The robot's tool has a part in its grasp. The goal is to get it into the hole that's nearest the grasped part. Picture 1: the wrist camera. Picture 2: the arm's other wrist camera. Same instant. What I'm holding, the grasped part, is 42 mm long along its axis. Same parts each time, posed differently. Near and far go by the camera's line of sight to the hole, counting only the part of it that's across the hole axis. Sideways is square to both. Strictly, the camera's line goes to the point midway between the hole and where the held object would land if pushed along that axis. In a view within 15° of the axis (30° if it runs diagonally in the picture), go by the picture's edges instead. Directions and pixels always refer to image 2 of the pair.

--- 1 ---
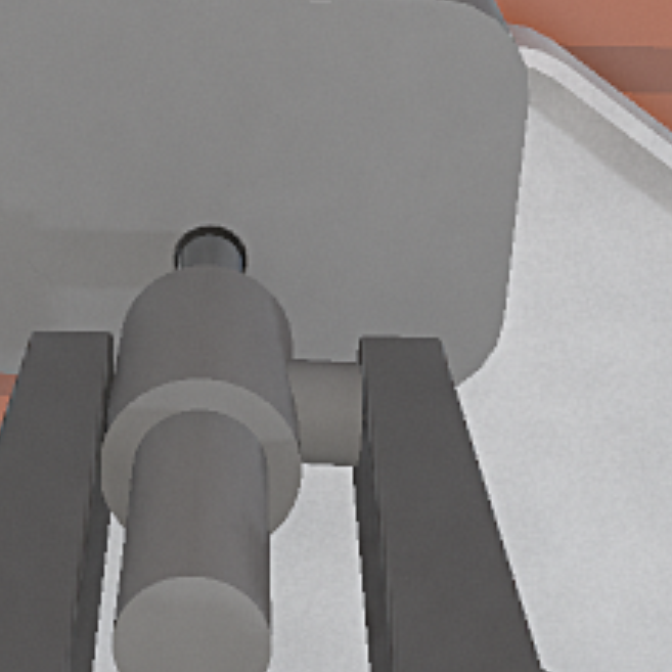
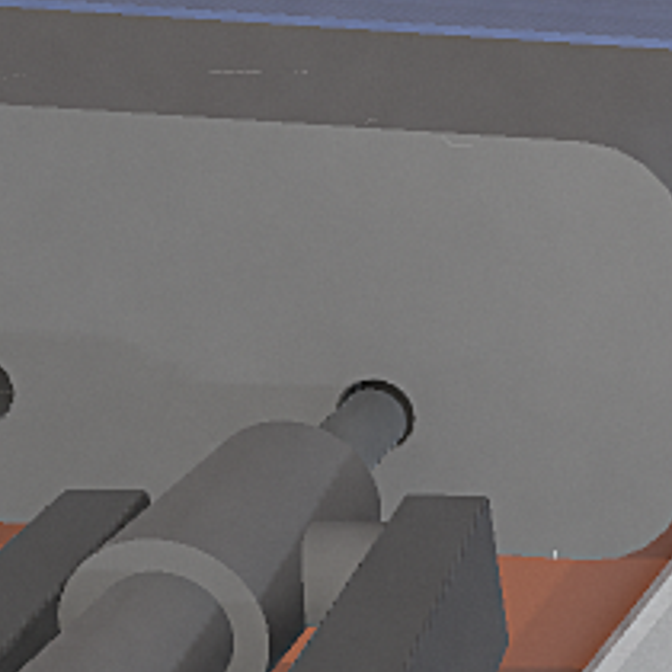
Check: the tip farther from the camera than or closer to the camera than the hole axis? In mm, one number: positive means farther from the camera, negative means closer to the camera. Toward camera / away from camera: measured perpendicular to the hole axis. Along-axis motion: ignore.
0

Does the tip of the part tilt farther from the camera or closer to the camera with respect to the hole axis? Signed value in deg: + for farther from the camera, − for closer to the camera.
0

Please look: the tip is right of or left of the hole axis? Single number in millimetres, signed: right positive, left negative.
0
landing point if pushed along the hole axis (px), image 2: (375, 417)

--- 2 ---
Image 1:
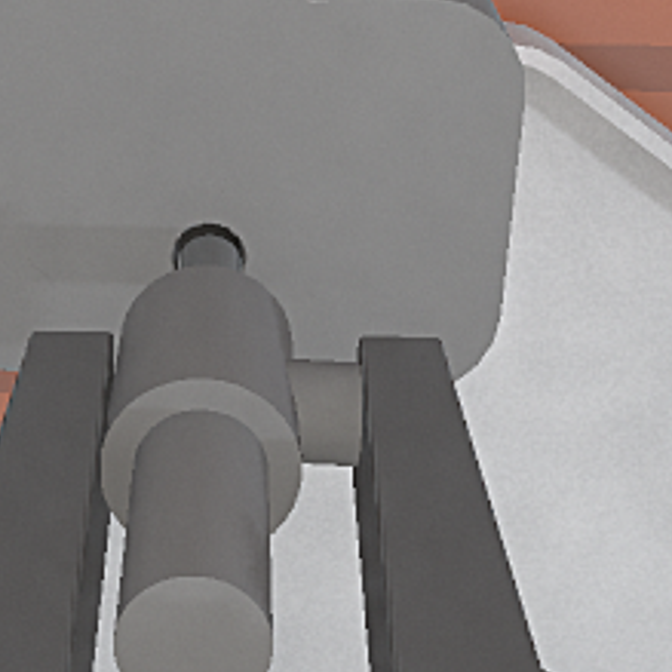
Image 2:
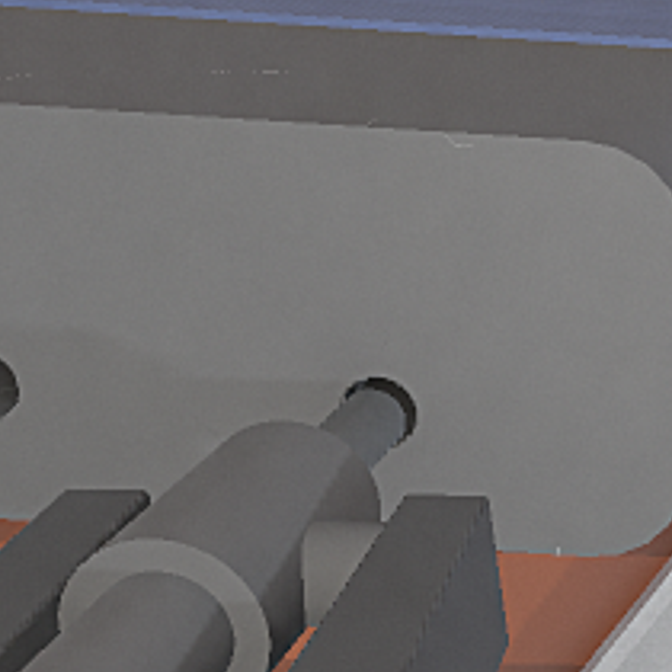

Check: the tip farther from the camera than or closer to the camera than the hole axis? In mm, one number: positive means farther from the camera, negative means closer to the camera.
0

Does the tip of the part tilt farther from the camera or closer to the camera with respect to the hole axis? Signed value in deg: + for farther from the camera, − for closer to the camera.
0

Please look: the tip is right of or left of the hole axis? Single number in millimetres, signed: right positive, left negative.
0
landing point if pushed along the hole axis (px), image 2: (379, 412)

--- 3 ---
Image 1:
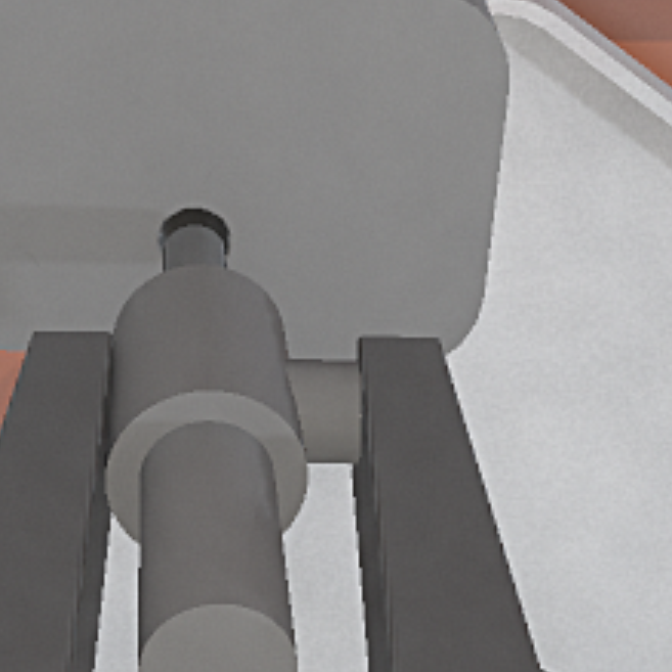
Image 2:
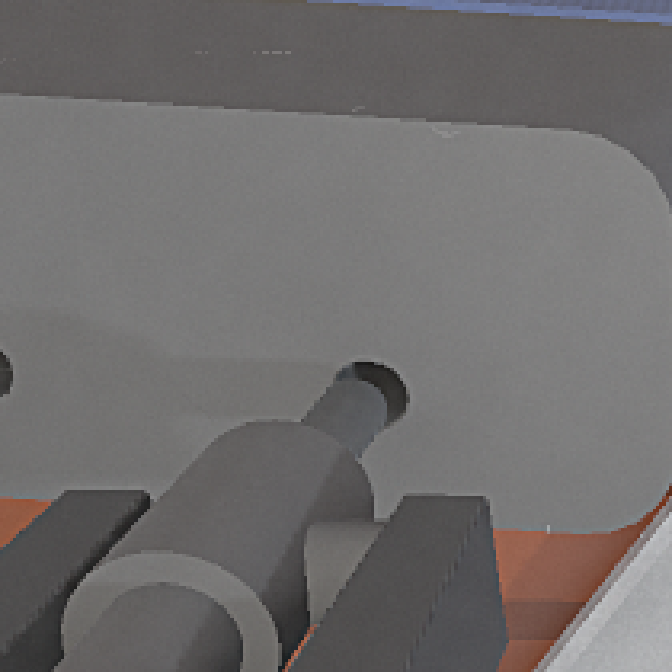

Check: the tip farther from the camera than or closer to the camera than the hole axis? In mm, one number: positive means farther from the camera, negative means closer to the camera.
0

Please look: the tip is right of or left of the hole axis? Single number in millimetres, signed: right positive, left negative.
0
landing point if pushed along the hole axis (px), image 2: (369, 391)

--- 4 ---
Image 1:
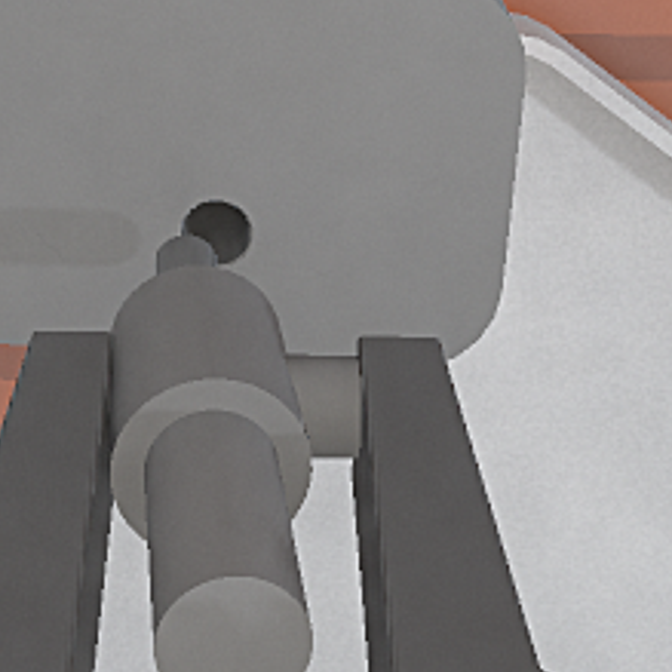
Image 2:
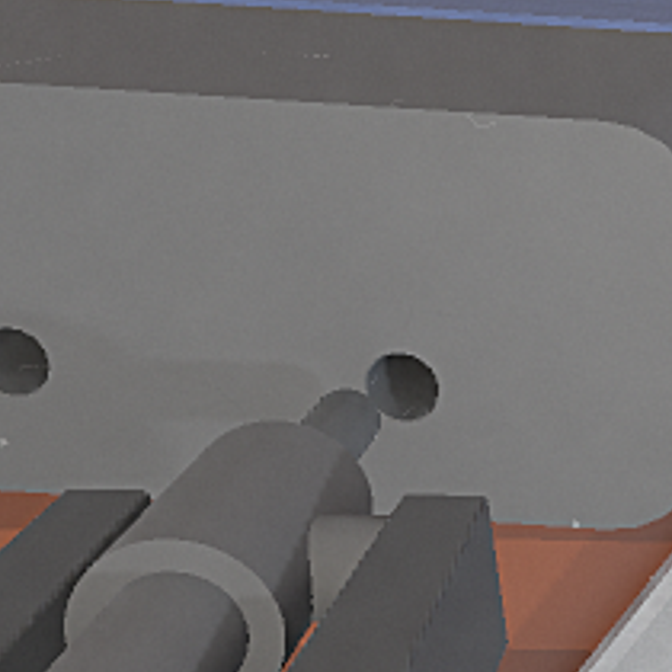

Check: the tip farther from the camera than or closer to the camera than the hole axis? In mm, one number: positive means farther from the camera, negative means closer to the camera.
2

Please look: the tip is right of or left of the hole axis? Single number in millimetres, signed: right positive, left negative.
-1
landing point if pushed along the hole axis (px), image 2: (372, 394)

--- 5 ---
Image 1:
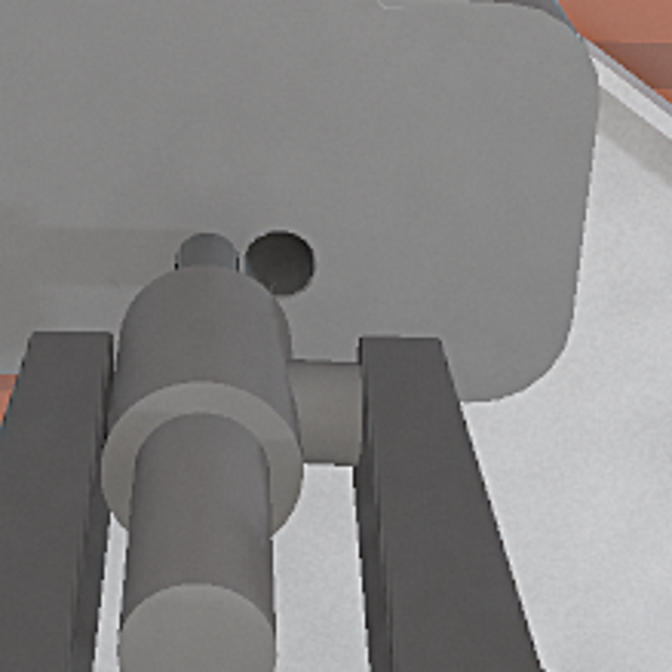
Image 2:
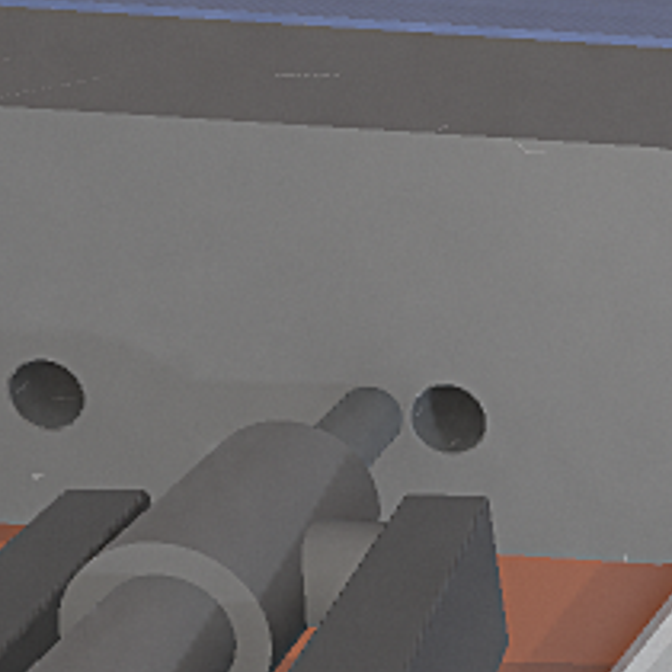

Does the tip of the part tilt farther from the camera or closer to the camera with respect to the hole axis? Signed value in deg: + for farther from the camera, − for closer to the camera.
0

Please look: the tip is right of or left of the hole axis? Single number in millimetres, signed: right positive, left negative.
-4
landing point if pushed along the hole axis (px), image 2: (372, 414)
